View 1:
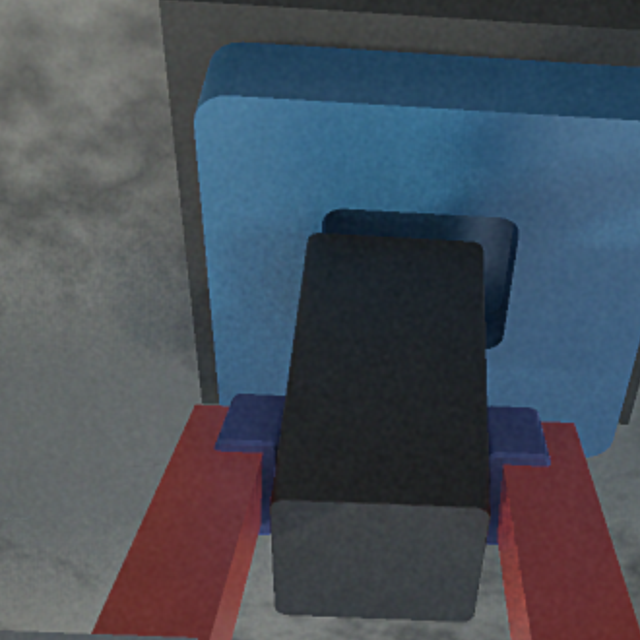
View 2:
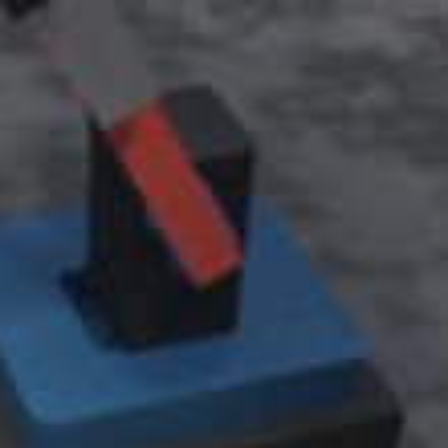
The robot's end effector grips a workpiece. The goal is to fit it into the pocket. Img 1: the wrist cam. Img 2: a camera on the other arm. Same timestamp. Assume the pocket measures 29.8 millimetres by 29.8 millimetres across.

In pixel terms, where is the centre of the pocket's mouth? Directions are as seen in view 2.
[139, 300]
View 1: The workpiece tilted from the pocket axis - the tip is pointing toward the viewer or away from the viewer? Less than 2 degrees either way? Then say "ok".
ok
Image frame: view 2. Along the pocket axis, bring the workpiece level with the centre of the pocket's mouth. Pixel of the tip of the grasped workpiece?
[160, 307]
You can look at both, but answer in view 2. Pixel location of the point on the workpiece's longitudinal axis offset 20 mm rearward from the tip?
[165, 233]
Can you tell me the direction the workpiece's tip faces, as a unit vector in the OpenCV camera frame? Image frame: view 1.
[0.00, -0.65, 0.76]
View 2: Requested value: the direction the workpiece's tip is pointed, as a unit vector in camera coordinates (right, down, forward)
[-0.09, 0.77, 0.63]
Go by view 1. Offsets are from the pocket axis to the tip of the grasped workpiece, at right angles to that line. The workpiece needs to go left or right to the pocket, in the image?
Right
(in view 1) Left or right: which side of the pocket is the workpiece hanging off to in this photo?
left
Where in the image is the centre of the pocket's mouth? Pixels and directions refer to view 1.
[416, 283]
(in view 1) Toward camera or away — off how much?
3 mm away from the camera.
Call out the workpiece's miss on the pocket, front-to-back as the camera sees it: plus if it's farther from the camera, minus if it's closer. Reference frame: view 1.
+3 mm
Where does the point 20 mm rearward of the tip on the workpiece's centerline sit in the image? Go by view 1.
[387, 397]
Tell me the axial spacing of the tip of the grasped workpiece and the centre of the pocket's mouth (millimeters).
0
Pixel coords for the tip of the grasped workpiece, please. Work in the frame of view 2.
[160, 306]
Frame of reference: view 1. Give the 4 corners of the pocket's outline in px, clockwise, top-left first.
[321, 207], [521, 218], [501, 350], [321, 341]
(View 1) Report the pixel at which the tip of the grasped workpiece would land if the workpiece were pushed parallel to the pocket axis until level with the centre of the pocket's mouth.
[392, 297]
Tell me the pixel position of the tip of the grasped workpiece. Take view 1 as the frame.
[392, 298]
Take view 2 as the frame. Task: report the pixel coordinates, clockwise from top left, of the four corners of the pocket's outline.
[54, 273], [176, 251], [227, 328], [99, 354]
